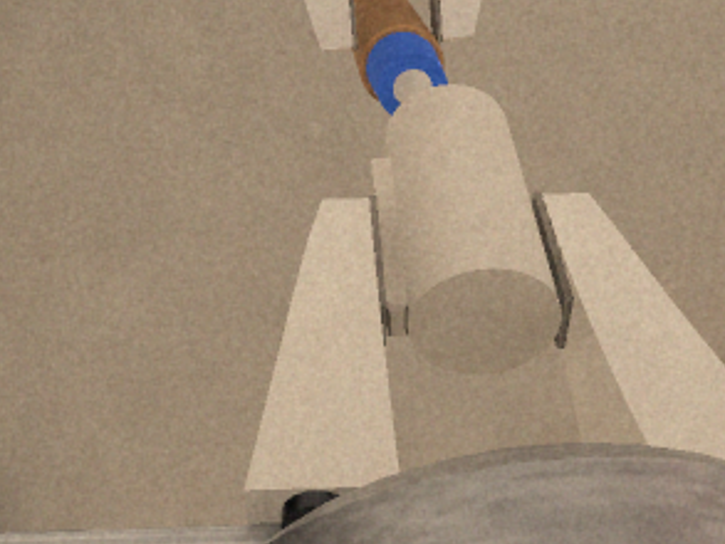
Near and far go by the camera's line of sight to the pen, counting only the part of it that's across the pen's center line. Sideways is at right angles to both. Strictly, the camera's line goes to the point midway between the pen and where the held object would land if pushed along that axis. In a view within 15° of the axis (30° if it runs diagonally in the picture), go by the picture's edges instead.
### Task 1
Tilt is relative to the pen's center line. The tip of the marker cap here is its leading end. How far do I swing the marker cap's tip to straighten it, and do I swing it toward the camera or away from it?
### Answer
16°, away from the camera
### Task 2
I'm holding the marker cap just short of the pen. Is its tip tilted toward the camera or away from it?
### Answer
Toward the camera.
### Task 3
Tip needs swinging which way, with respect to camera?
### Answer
Away from the camera.
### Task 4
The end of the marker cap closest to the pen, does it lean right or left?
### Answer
It leans right.
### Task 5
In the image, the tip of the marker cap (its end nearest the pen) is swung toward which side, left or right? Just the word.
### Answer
right
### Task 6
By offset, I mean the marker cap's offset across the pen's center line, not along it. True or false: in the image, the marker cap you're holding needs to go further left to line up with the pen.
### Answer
True
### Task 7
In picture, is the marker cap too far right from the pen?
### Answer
Yes
